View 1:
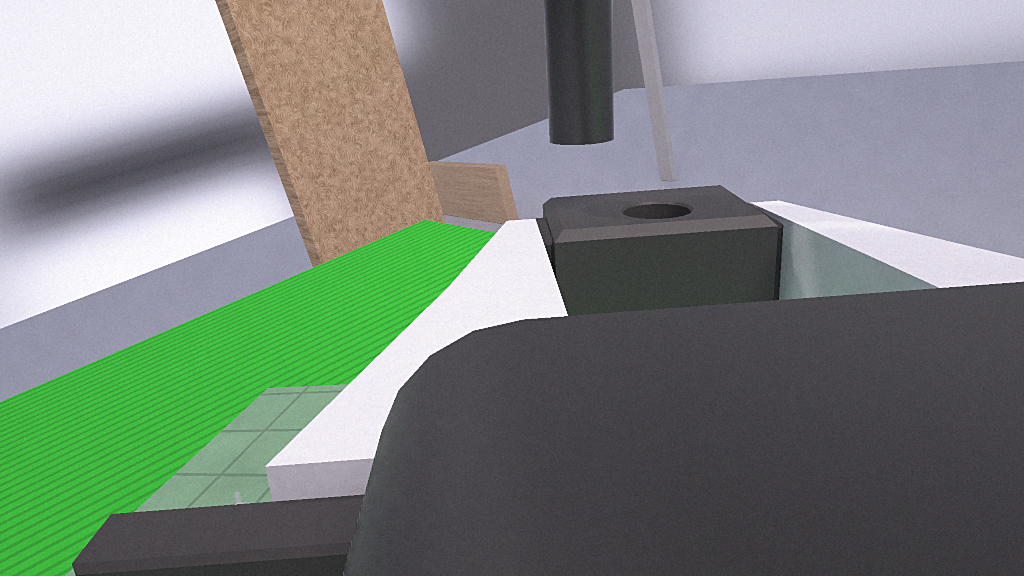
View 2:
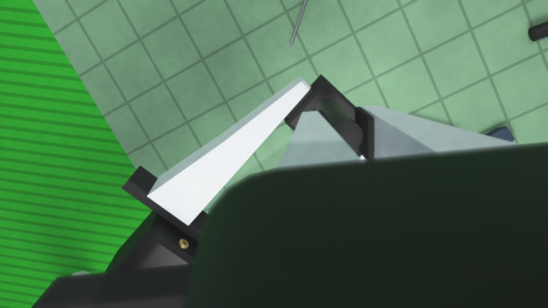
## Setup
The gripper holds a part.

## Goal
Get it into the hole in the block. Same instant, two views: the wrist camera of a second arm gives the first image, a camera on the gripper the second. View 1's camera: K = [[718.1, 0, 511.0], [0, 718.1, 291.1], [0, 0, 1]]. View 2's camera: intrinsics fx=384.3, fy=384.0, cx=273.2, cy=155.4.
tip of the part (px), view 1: [581, 140]
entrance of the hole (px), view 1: [656, 209]
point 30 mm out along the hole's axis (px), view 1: [656, 23]
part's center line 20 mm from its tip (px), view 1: [578, 17]
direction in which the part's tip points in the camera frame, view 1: [0.06, 0.94, 0.34]
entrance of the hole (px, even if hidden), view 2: [330, 134]
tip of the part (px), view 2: [326, 112]
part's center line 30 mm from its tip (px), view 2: [342, 132]
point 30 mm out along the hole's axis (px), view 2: [344, 156]
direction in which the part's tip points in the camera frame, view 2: [-0.05, -0.34, 0.94]
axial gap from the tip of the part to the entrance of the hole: 12 mm
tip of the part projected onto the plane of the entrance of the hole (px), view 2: [322, 106]
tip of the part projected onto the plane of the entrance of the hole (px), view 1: [583, 205]
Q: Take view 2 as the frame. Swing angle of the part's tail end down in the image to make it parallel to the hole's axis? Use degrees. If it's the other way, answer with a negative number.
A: 0
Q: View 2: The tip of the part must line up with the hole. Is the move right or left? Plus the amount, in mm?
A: right, 4 mm
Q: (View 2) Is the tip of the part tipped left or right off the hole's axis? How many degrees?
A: 0°
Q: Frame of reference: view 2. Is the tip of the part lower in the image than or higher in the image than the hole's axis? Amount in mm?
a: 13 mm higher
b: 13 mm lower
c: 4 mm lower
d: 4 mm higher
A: a
